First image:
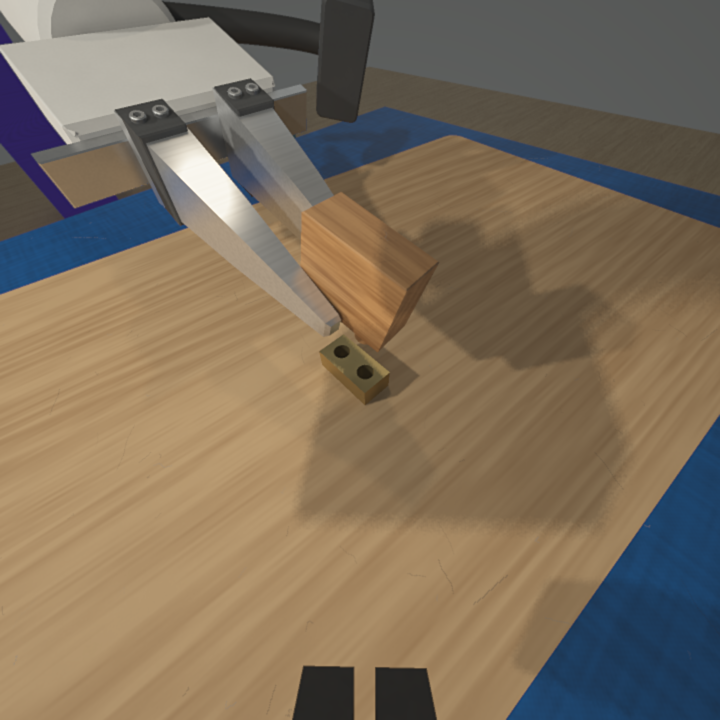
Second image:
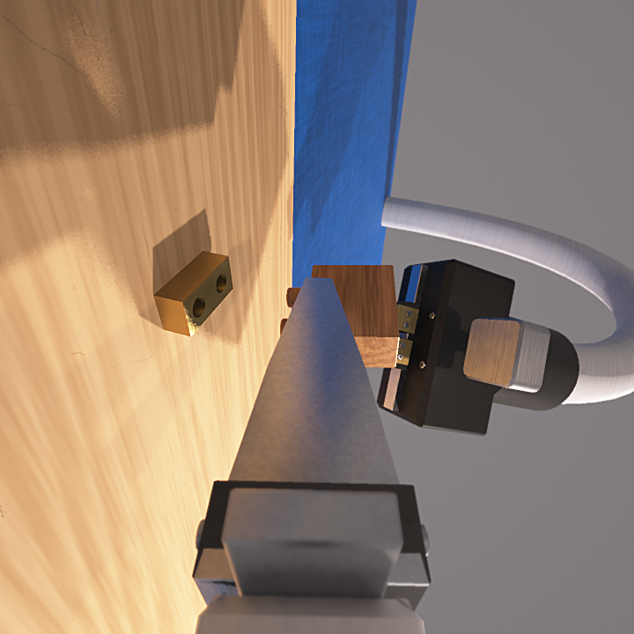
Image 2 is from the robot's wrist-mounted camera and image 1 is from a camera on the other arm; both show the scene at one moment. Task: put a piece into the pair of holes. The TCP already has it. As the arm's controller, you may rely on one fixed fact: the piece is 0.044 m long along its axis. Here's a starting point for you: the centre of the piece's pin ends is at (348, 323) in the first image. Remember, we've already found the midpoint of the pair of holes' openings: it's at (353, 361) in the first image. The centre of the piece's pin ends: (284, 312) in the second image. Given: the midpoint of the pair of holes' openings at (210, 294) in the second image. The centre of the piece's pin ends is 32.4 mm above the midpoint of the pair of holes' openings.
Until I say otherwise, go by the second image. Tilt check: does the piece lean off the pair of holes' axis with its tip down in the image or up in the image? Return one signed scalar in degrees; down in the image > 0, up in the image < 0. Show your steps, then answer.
Tip at (284, 312)
30 mm back along its center line: (359, 313)
If it were straight, that would be at (356, 329)
The difference has a component of 16.0 px up in the image
At about 2.54 px/mm, that's 16.0 / 2.54 = 6.3 mm
Its tail end leans asin(6.3 / 30) = 12° that way, so its tip points down in the image
Answer: 12

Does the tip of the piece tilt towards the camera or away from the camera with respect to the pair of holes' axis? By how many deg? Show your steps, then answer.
If it were straight, the piece would be seen about 72° from end-on
It's seen about 79° from end-on
Its tail end leans 79 - 72 = 7° away from the camera, so its tip points towards the camera
Answer: towards, 7 degrees

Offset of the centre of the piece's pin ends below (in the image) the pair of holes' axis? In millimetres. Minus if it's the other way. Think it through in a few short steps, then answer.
Tip at (284, 312), pair of holes at (210, 294)
Gap along the axis ≈ 32.4 mm
Pushed straight in, it lands at (214, 296)
Its miss has a component of 1.2 px down in the image
Scale that way ≈ 2.37 px/mm
Offset = 1.2 / 2.37 = 0.5 mm
Answer: 0.5

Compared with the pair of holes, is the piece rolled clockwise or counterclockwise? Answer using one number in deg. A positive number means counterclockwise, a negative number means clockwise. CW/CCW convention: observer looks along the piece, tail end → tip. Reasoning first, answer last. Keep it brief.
Across its tip, its midline runs from (280, 337) to (289, 290)
Matched to the pair of holes, that would run from (279, 334) to (289, 294)
So it's rolled about 7° counterclockwise
Answer: 7

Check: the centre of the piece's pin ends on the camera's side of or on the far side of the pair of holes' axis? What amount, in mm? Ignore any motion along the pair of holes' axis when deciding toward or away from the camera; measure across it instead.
far side, 3.3 mm

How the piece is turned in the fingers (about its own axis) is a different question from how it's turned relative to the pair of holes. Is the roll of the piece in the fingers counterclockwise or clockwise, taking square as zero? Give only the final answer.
counterclockwise
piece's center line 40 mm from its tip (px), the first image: (368, 247)
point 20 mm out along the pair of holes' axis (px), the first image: (351, 336)
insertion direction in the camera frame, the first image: [0.03, 0.59, 0.81]
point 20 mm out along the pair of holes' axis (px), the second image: (254, 304)
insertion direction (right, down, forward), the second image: [-0.95, -0.21, 0.23]
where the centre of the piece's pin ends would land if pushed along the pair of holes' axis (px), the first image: (352, 366)
